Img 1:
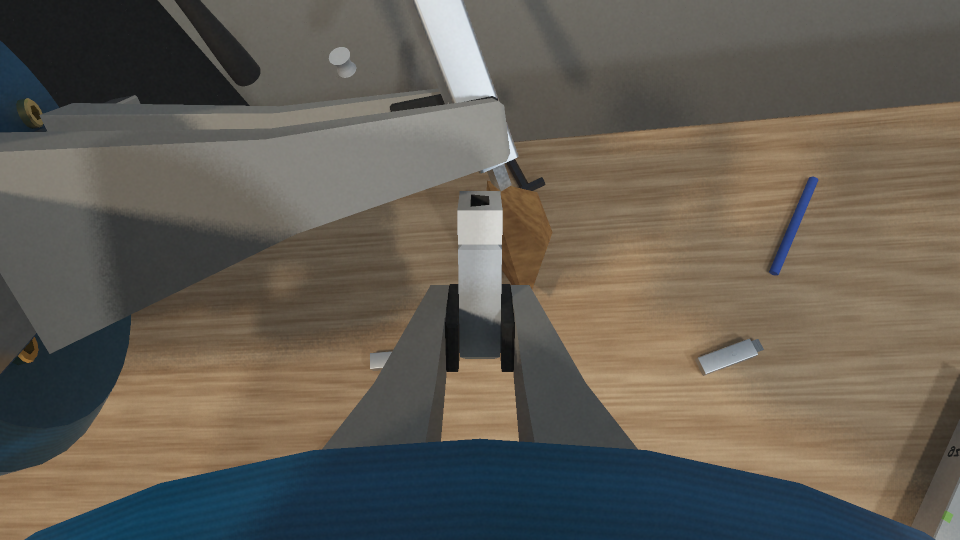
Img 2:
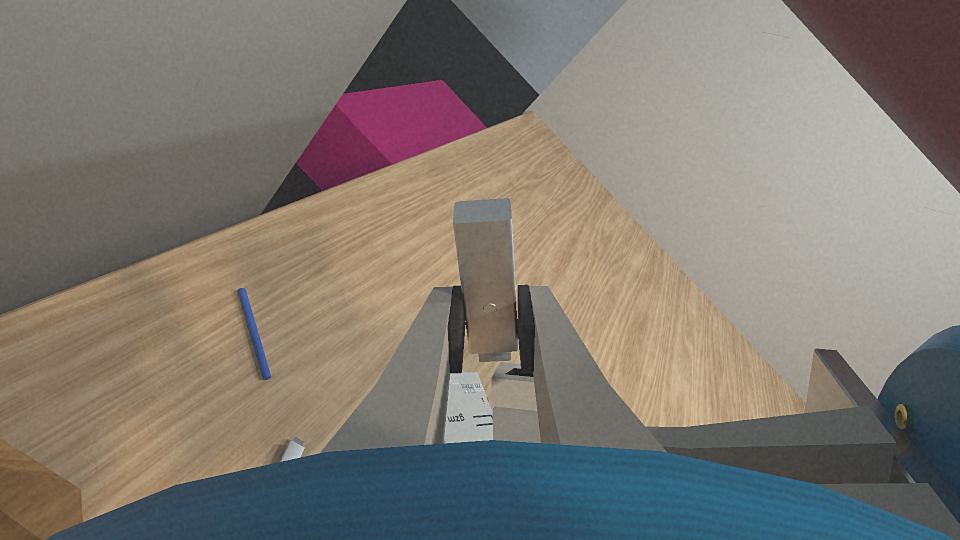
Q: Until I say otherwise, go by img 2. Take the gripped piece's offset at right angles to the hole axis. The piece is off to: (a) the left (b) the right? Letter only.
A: a
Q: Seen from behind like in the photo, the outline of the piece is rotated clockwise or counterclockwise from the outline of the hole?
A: counterclockwise
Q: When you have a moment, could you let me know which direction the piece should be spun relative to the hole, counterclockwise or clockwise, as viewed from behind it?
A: Clockwise
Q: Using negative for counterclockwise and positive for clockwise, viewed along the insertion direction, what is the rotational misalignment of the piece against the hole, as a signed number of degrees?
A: -14°
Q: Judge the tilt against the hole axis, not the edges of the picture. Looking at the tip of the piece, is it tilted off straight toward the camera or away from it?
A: Away
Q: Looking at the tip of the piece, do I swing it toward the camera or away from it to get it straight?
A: Toward
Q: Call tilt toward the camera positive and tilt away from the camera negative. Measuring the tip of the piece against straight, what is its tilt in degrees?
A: -21°
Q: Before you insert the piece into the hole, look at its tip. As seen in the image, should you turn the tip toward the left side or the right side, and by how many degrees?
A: The left side, 2 degrees
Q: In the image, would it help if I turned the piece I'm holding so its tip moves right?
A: No
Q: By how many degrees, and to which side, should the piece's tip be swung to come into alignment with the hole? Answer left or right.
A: 2 degrees, left
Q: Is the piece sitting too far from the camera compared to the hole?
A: Yes
